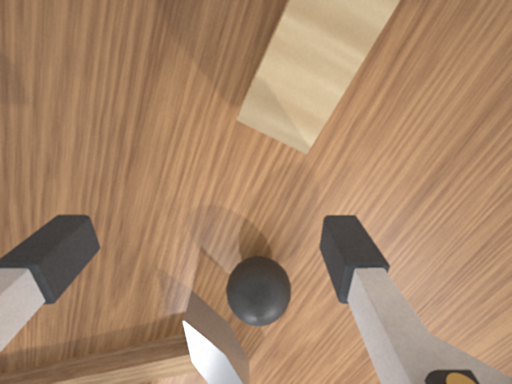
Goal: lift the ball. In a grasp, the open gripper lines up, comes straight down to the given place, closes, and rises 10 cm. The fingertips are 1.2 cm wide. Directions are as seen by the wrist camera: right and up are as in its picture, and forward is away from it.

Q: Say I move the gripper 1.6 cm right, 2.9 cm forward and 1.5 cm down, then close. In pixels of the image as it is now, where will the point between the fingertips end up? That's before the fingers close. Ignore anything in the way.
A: [255, 255]

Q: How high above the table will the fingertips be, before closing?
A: 2.0 cm

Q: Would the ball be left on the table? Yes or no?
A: Yes
